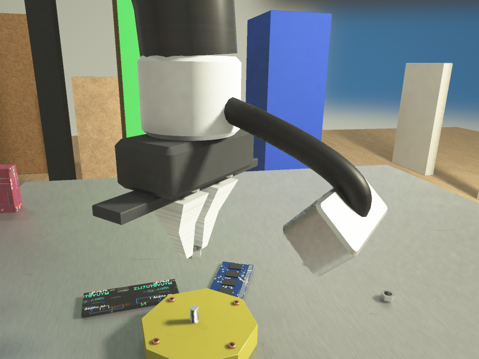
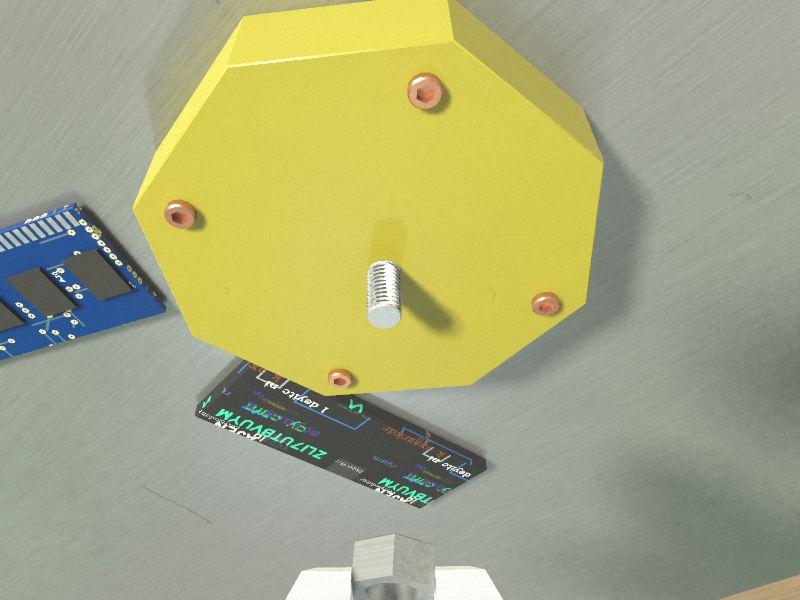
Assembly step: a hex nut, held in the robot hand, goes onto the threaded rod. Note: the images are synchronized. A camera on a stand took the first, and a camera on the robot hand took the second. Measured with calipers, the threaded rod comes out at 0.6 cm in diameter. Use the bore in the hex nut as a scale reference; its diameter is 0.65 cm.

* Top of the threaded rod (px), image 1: (194, 307)
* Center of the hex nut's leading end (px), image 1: (193, 255)
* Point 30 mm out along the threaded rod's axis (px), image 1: (193, 269)
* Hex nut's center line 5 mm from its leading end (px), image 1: (193, 248)
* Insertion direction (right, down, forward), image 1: [-0.02, 0.96, 0.29]
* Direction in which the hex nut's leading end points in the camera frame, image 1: [-0.02, 0.98, 0.22]
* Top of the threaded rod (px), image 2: (384, 317)
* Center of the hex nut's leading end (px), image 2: (395, 550)
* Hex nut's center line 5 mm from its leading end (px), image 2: (392, 592)
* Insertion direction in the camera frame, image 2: [-0.01, -0.71, 0.71]
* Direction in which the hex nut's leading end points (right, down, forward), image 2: [0.06, -0.74, 0.67]
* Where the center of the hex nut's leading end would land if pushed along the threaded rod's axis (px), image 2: (391, 311)
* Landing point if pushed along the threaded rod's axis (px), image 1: (194, 309)
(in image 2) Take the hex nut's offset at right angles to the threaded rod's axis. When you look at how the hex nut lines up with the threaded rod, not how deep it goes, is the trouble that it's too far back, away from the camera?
No
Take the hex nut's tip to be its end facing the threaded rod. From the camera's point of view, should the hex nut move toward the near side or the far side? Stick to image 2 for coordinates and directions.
Toward the far side.
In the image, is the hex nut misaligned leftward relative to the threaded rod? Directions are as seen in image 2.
No
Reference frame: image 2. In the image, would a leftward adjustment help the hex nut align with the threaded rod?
Yes
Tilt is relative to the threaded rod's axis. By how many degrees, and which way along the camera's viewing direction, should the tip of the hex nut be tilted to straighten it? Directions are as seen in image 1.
4.6° away from the camera
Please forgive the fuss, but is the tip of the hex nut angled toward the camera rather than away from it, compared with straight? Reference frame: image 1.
Yes
